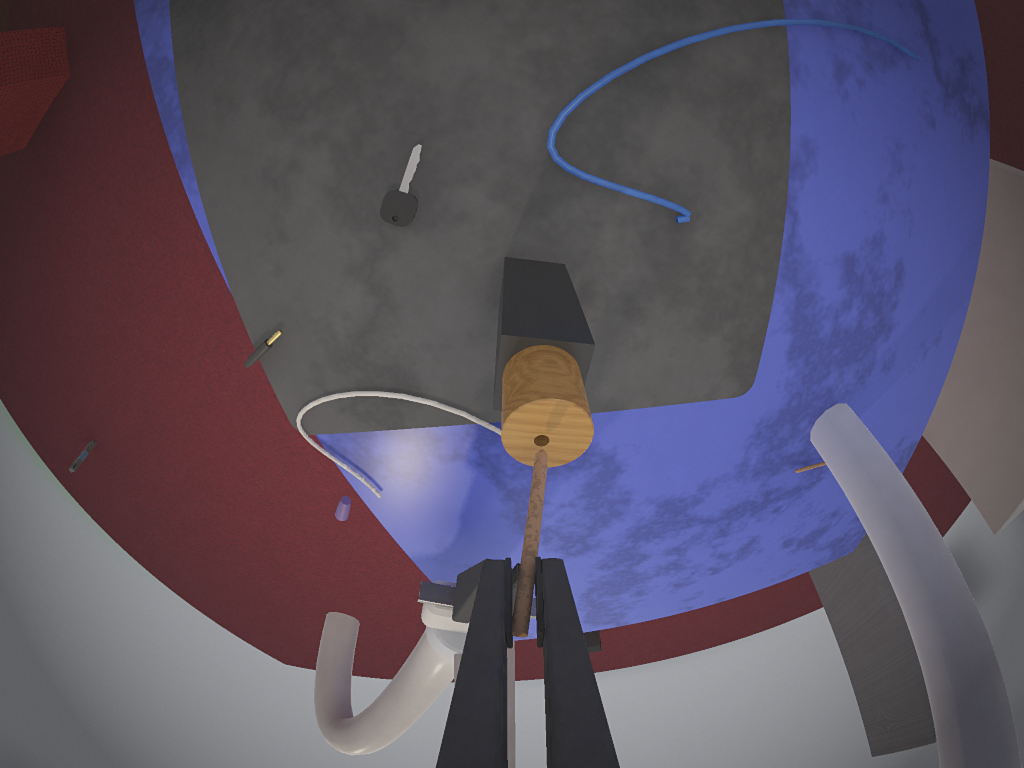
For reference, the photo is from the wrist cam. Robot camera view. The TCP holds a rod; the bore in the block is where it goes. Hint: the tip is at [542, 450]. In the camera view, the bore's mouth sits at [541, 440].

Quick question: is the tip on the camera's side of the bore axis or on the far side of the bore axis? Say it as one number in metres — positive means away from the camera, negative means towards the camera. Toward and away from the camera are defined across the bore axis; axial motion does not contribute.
+0.0008

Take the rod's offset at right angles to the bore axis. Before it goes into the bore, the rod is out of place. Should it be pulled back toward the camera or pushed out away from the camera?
Pulled back

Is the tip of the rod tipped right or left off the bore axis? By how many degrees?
Right, 8°

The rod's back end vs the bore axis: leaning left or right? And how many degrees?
Left, 8°

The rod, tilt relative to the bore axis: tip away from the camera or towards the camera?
Towards

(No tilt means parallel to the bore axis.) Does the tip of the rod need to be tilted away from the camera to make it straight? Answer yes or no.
yes

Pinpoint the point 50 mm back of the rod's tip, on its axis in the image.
[526, 582]

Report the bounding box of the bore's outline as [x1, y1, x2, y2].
[533, 434, 549, 446]

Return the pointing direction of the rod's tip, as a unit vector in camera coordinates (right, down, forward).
[0.13, -0.61, 0.78]

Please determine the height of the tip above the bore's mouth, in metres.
0.0039 m

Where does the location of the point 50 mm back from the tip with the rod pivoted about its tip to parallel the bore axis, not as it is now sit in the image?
[552, 580]
